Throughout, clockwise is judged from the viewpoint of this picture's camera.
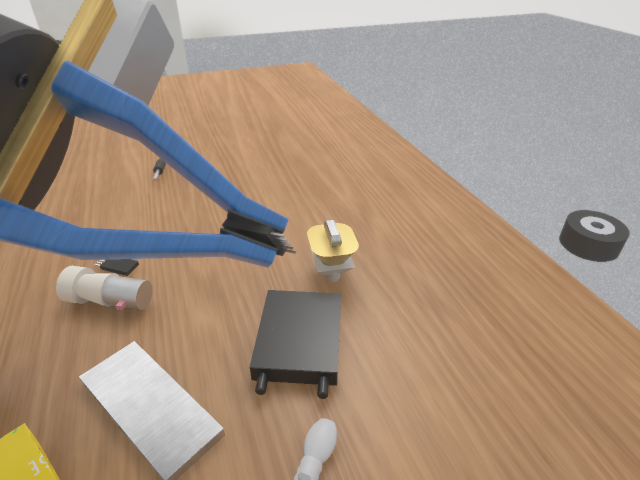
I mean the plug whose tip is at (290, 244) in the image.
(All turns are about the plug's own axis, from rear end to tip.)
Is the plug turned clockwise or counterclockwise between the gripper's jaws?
clockwise
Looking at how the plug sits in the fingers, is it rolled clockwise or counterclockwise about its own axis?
clockwise
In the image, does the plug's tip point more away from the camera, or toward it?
toward
